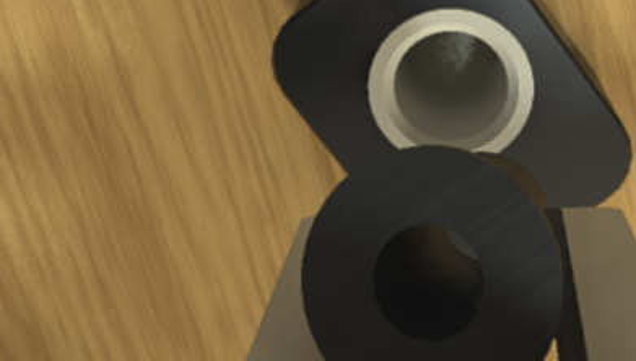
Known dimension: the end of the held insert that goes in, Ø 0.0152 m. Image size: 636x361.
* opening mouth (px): x=450, y=89
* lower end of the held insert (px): x=482, y=220
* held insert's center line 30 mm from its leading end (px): x=431, y=278
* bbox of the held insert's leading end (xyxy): [417, 151, 550, 289]
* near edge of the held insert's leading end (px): x=482, y=151
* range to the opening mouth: 13.0 cm
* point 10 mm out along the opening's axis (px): x=451, y=113
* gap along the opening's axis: 34.5 mm
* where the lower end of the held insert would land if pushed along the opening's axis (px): x=473, y=111
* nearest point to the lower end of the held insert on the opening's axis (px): x=452, y=191

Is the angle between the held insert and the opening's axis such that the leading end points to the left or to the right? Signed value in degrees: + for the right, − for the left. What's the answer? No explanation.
9

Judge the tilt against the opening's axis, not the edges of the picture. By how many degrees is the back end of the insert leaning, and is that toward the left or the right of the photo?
9°, toward the left.

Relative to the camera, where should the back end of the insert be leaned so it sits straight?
Away from the camera

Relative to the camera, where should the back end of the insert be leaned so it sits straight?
Away from the camera

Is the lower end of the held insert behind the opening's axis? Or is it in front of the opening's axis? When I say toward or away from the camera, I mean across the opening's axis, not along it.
behind

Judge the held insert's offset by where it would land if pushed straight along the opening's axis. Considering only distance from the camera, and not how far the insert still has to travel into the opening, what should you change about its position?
Move it closer to the camera
